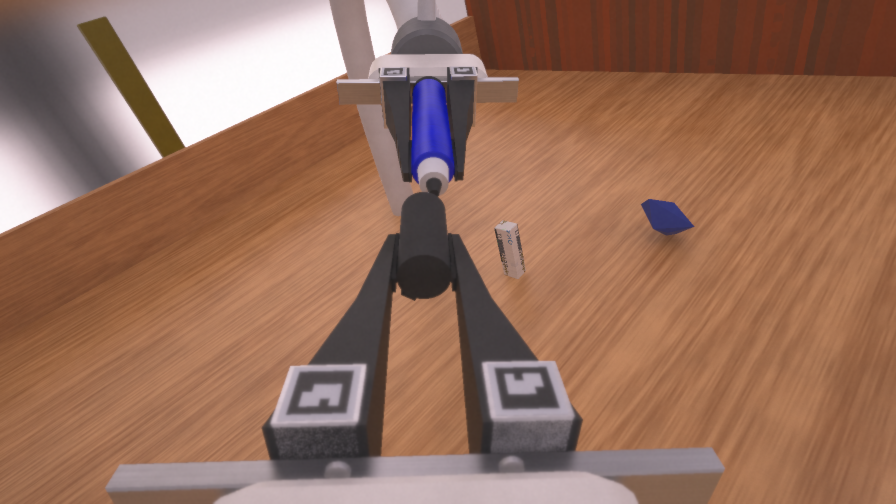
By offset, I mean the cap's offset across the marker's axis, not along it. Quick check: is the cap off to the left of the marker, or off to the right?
It's off to the left.

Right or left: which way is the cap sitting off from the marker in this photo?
left

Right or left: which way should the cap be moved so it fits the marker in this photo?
right

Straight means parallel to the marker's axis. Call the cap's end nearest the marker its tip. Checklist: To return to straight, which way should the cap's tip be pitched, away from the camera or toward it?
The tip should be pitched 7° toward the camera.

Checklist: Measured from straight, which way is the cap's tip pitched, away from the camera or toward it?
The tip is pitched 7° away from the camera.

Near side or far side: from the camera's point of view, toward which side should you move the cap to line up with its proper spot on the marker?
Near side

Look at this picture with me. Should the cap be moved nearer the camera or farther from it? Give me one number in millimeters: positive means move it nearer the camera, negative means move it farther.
+3.4 mm

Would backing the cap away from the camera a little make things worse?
Yes
